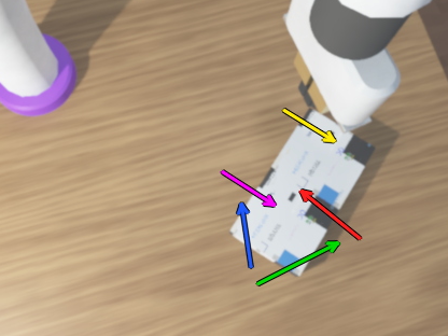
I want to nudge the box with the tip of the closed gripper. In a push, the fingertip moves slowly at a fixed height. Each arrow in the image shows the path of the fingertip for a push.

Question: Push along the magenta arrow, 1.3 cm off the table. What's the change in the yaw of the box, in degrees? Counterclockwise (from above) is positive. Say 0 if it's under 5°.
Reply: 19
